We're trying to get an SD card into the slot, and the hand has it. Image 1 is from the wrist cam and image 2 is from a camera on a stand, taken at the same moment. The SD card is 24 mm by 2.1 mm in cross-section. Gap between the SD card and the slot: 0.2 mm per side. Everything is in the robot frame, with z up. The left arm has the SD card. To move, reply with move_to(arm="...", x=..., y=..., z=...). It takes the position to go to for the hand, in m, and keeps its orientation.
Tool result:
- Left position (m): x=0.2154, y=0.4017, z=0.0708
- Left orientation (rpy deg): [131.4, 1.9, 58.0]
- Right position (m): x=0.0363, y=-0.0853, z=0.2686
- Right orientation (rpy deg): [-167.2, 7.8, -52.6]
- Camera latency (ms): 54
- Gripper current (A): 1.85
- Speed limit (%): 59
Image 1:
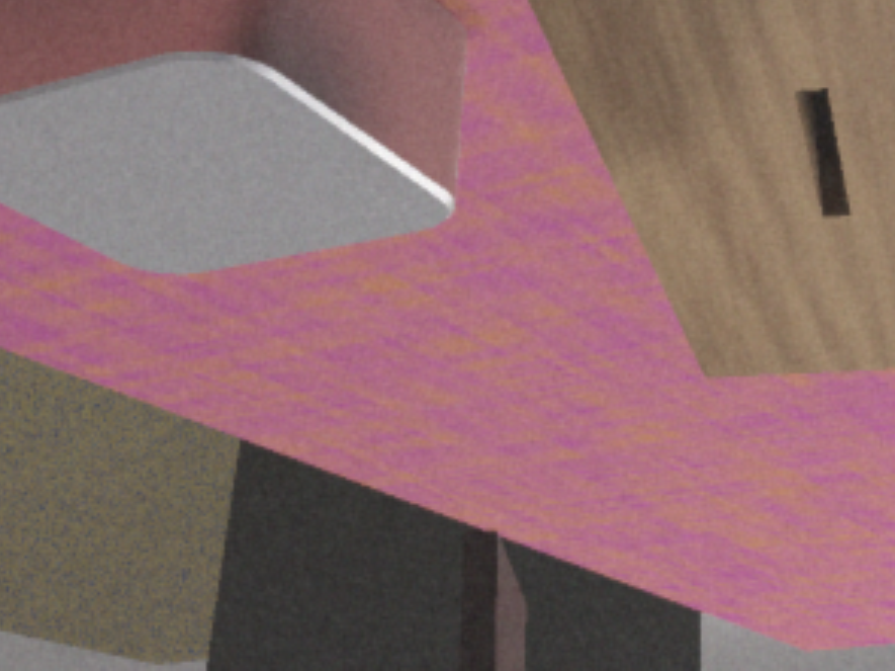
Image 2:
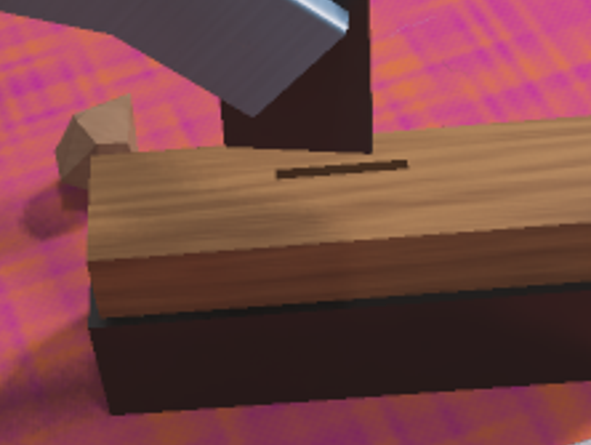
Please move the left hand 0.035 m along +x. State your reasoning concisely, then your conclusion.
Now at x=0.2154, y=0.4017, z=0.0708
Move by x=0.0350, y=0.0000, z=0.0000
x: 0.2154 + 0.0350 = 0.2504
y: 0.4017 + 0.0000 = 0.4017
z: 0.0708 + 0.0000 = 0.0708
=> move_to(arm="left", x=0.2504, y=0.4017, z=0.0708)
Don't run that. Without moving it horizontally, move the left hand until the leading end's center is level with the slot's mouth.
move_to(arm="left", x=0.2154, y=0.4017, z=0.0404)
